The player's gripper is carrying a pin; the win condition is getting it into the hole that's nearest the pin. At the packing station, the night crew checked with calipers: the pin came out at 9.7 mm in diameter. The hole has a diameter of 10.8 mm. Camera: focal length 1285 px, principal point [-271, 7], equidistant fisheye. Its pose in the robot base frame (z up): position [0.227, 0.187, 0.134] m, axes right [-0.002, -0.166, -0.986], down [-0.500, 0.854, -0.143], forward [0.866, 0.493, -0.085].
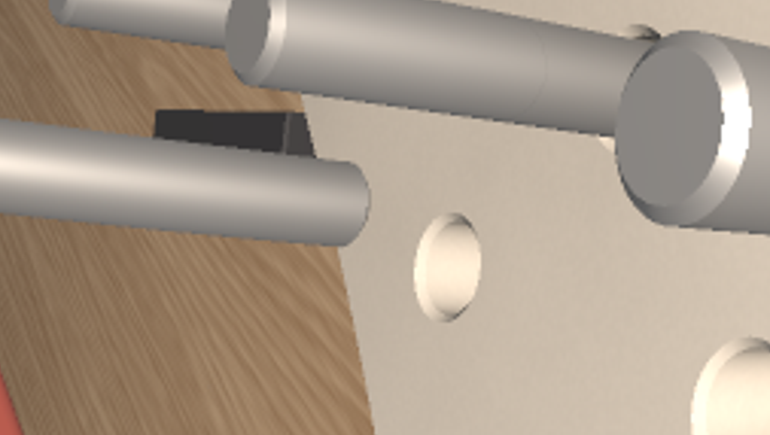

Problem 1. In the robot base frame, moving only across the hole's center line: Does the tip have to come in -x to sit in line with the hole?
Yes
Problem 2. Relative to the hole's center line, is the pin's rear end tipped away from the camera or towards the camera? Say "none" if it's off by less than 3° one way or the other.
none
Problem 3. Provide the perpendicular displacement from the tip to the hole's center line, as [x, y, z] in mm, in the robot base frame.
[-7.4, 2.1, 0.0]
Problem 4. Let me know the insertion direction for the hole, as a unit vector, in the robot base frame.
[0.00, 0.00, -1.00]
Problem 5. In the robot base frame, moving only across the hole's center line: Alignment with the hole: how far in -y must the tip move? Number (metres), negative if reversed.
-0.002
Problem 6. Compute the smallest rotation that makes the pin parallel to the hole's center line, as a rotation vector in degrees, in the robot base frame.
[0, 0, 0]
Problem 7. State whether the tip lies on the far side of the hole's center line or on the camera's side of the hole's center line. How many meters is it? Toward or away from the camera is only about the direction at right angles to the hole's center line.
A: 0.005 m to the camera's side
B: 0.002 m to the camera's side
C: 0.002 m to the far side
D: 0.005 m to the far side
D
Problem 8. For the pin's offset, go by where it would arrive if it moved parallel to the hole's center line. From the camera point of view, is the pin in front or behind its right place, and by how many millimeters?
Behind, 5 mm
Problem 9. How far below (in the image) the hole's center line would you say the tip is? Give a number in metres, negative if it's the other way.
-0.006
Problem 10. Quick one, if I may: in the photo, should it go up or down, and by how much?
Down, 6 mm
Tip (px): [351, 205]
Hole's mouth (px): [446, 267]
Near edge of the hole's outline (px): [474, 270]
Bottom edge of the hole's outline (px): [440, 314]
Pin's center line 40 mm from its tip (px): [30, 169]
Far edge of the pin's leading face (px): [333, 204]
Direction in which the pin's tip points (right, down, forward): [0.99, 0.14, 0.08]
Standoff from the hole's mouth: 0.012 m
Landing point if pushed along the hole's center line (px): [428, 213]
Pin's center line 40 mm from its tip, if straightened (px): [30, 169]
